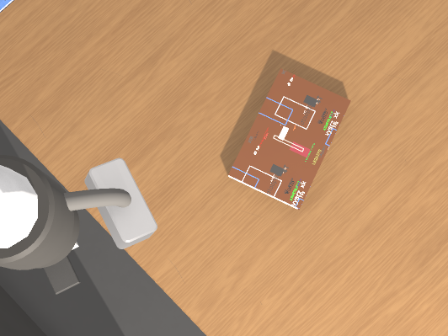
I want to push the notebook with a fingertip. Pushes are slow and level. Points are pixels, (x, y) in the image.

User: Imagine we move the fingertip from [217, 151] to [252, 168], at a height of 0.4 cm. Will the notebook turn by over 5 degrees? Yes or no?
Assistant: Yes
